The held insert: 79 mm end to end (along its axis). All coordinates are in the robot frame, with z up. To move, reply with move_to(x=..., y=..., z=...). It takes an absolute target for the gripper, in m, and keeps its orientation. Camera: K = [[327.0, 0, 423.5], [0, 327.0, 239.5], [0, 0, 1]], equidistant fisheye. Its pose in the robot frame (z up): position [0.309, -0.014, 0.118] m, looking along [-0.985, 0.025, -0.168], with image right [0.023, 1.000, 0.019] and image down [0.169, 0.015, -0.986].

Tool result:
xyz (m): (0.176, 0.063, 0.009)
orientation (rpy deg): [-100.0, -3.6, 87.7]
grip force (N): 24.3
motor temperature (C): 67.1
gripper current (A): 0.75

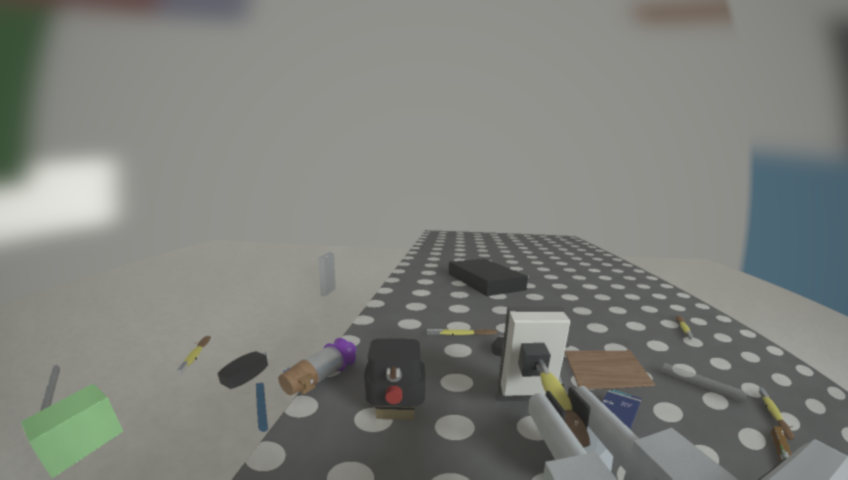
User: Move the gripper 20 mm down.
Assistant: move_to(x=0.176, y=0.063, z=-0.011)
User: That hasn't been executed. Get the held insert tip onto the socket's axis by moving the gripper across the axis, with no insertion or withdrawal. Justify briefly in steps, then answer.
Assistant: Now at (0.176, 0.063, 0.009)
Move by (0.000, -0.002, -0.003)
x: 0.176 + 0.000 = 0.176
y: 0.063 - 0.002 = 0.061
z: 0.009 - 0.003 = 0.006
So: move_to(x=0.176, y=0.061, z=0.006)
